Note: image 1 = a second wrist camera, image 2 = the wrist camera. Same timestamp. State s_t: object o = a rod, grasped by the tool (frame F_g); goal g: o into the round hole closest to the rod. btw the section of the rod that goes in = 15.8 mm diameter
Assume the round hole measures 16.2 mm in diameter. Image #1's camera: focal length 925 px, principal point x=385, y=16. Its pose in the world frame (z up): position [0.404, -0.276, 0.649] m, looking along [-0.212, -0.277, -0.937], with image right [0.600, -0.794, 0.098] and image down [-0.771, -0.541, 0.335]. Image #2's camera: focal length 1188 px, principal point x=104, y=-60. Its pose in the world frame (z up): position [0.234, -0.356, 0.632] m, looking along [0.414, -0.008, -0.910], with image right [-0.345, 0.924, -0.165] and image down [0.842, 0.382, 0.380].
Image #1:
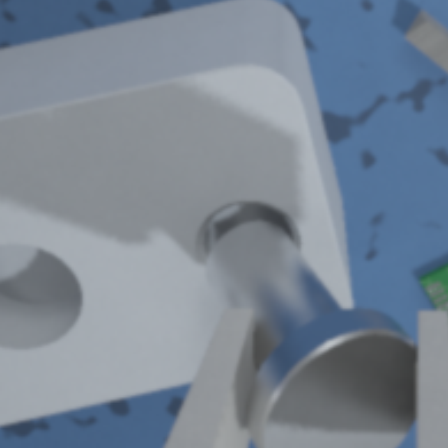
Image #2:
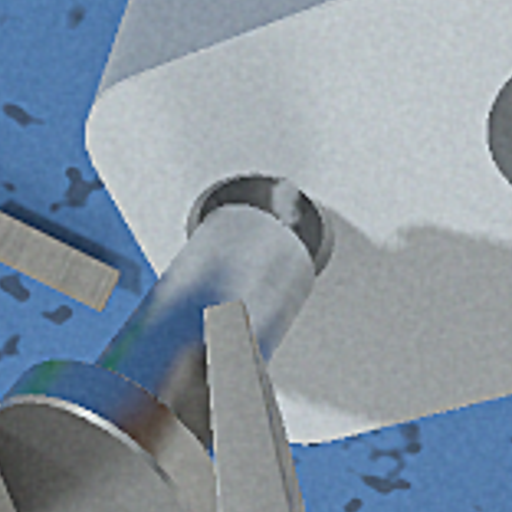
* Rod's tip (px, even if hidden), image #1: x=247, y=259
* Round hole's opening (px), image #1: x=248, y=246
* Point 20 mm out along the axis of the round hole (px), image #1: x=243, y=317
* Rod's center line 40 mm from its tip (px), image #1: x=346, y=409
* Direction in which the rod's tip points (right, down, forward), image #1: [-0.47, -0.31, 0.83]
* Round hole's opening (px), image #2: x=259, y=235
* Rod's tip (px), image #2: x=257, y=254
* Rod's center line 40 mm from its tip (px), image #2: x=91, y=498
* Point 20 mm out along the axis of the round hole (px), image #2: x=251, y=342
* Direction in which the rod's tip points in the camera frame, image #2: [0.52, -0.42, 0.75]
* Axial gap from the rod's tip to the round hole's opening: 3.9 mm
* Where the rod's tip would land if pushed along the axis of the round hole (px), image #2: x=259, y=235
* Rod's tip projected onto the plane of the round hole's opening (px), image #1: x=248, y=246

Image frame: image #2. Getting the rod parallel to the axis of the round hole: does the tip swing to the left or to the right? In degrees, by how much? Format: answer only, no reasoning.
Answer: Left, 21.5 deg

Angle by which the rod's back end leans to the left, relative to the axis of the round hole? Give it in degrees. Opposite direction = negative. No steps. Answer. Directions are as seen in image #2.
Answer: 21.5

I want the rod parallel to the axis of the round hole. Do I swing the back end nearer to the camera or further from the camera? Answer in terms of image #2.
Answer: Nearer
